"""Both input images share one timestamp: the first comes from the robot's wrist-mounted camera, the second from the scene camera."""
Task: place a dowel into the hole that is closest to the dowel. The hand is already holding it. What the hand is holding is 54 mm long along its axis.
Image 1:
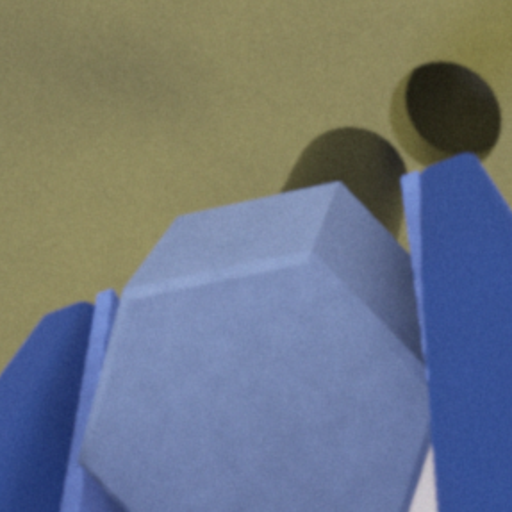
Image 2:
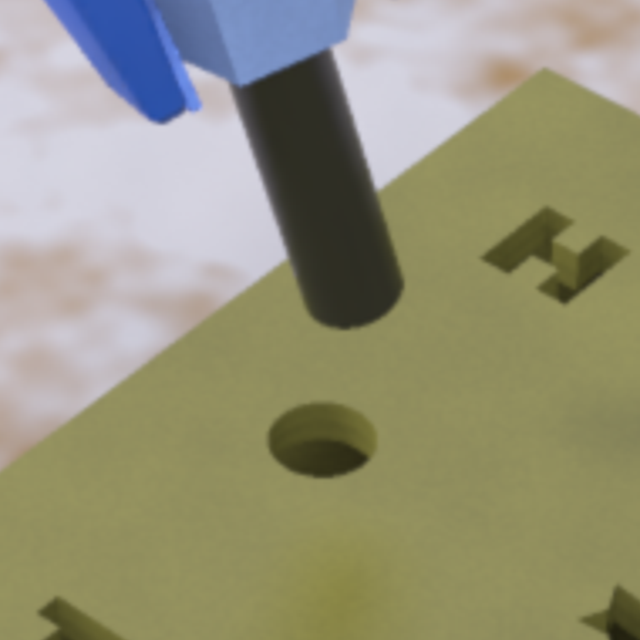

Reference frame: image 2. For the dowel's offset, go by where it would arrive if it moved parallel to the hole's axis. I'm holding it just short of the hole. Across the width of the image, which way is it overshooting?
To the right.
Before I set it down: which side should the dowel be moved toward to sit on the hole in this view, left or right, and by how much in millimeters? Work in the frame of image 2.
Left, 2.9 millimeters
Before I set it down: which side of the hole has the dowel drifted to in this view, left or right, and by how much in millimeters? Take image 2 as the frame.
Right, 2.9 millimeters
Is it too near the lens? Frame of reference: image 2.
No
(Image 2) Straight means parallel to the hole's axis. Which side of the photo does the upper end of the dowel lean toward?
The left.
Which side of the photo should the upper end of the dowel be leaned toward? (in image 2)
The right.
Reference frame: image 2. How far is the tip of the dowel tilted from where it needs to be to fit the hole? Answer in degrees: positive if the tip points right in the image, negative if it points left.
+13.0°
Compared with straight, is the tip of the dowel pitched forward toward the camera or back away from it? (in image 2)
The tip is pitched back away from the camera.
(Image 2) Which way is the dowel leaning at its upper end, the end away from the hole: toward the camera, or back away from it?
Toward the camera
